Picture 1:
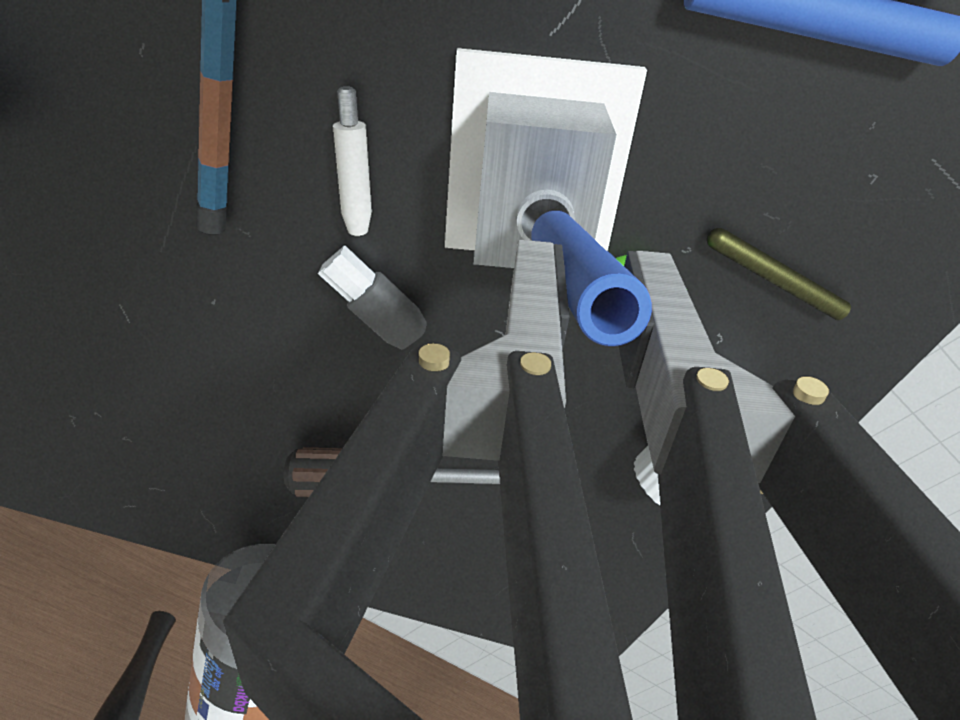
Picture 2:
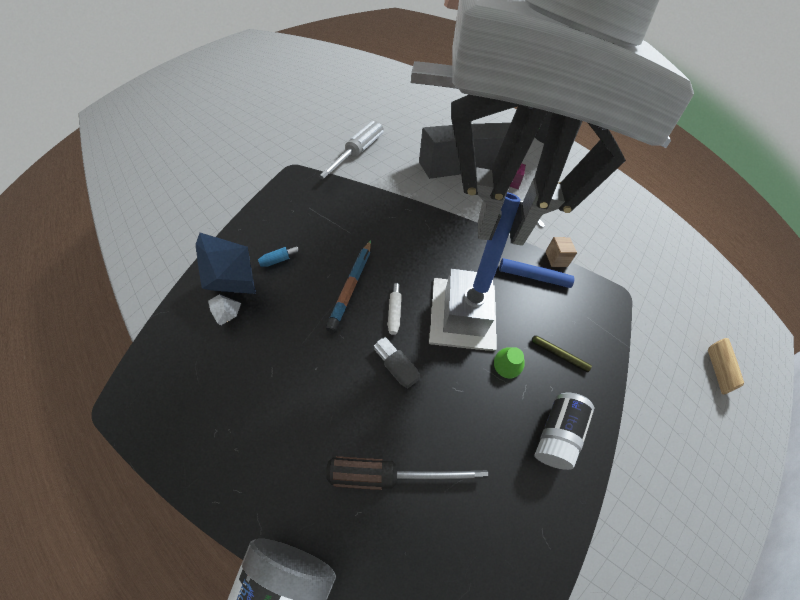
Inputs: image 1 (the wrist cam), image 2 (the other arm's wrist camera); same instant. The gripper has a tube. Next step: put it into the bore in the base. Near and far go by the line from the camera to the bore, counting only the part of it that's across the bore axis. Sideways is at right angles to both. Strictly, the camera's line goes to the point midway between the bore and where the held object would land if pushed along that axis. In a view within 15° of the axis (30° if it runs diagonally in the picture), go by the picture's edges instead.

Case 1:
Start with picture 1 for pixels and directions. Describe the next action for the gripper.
Tilt the tube's rear end 6° to the left and 15° away from the viewer, pivoting on its tip. Move the tube 2.0 mm to the left and 0.7 mm away from the viewer. Then guide it straight in.
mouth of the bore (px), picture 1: (545, 221)
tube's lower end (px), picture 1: (554, 234)
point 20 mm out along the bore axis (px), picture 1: (549, 254)
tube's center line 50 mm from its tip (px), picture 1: (588, 277)
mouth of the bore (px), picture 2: (475, 295)
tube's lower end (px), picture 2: (480, 287)
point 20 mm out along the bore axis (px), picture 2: (481, 280)
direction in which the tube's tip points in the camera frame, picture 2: [-0.12, 0.72, 0.68]
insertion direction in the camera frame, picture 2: [-0.05, 0.51, 0.86]
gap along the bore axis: 10.0 mm
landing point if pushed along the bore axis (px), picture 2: (477, 294)
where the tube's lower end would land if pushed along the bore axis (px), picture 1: (552, 218)
